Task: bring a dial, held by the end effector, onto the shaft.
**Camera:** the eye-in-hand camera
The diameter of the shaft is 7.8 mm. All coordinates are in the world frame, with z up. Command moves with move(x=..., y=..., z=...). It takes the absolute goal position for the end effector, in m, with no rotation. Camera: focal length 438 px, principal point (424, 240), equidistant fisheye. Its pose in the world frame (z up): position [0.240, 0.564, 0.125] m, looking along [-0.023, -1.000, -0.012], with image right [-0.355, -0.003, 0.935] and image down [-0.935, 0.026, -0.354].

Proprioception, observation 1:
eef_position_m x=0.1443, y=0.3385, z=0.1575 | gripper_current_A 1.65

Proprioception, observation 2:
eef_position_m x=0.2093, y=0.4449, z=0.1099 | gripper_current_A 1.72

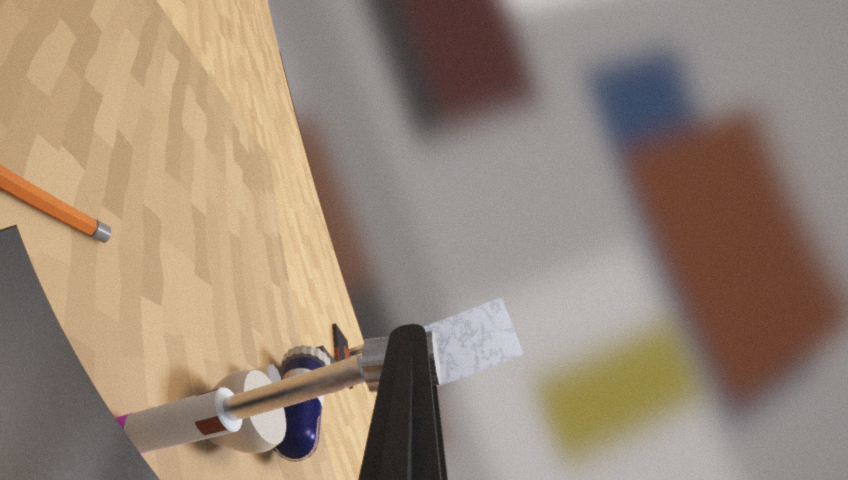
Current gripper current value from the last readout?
1.72 A
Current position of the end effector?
x=0.2093, y=0.4449, z=0.1099
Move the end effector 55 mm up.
move(x=0.2093, y=0.4449, z=0.1649)
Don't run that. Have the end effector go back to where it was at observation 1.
move(x=0.1443, y=0.3385, z=0.1575)
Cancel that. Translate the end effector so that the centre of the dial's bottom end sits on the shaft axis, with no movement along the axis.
move(x=0.2093, y=0.4449, z=0.1099)
